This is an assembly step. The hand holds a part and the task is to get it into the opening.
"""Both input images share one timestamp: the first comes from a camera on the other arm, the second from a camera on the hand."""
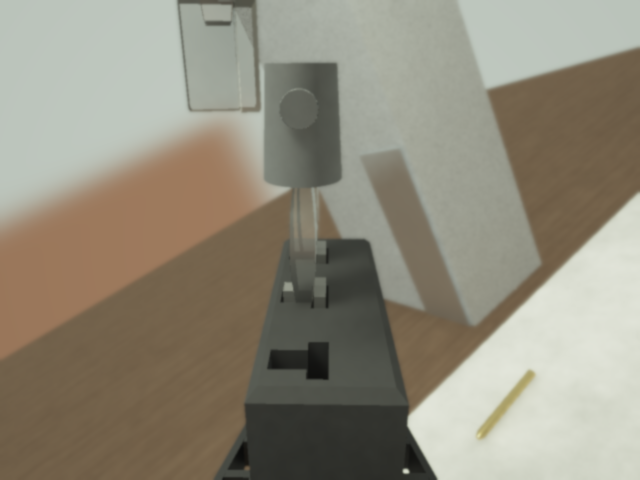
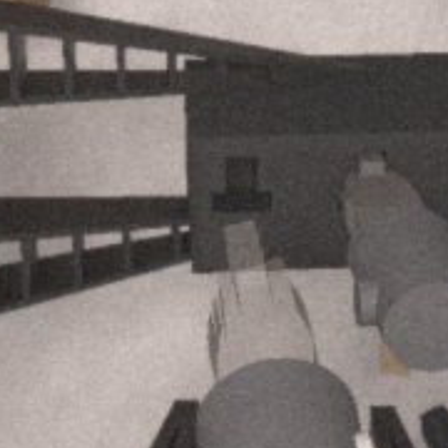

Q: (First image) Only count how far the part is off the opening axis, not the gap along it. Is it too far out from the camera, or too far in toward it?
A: Too far in toward the camera, 1 mm.

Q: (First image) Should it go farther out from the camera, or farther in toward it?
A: Farther out from the camera, 1 mm.

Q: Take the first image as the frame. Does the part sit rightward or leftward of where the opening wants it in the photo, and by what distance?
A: Leftward, 12 mm
